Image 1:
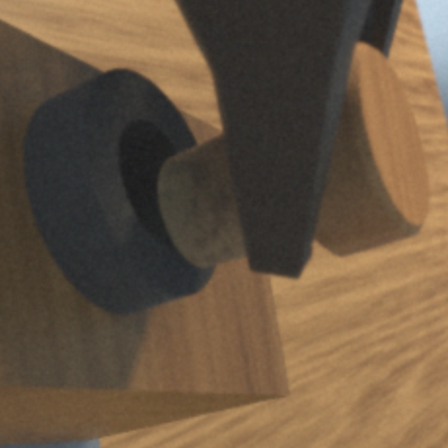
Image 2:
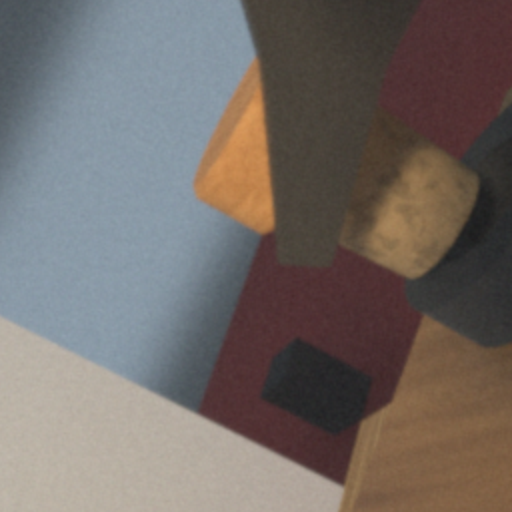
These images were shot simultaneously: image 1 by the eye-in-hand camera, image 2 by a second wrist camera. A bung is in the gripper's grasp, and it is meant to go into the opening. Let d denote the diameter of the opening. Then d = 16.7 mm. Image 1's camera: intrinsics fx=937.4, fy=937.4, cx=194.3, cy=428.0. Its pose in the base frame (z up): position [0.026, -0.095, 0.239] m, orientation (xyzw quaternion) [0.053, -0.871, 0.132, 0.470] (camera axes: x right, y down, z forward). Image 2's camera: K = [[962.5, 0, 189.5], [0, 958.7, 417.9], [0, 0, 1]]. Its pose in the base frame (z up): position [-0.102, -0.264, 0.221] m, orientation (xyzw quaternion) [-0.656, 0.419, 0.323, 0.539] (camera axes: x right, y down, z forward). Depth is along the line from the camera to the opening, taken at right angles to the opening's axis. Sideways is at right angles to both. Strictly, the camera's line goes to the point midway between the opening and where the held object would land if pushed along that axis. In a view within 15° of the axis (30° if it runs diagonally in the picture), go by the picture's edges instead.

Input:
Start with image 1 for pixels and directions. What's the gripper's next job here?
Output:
Move the bung 5 mm toward the top of the picture and 2 mm toward the viewer. Then push it straight in.
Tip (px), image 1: [190, 212]
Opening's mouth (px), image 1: [158, 183]
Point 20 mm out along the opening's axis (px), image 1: [297, 129]
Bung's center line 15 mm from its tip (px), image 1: [293, 175]
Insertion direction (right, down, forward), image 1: [-0.83, 0.18, 0.52]
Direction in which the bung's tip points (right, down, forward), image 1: [-0.83, 0.18, 0.52]
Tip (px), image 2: [439, 224]
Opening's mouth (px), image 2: [480, 199]
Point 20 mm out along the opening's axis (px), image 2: [337, 114]
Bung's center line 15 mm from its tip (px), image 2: [333, 163]
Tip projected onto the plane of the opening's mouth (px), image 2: [453, 233]
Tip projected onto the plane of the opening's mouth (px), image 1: [177, 217]
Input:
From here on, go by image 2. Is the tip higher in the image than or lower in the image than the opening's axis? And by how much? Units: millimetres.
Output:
5 mm lower
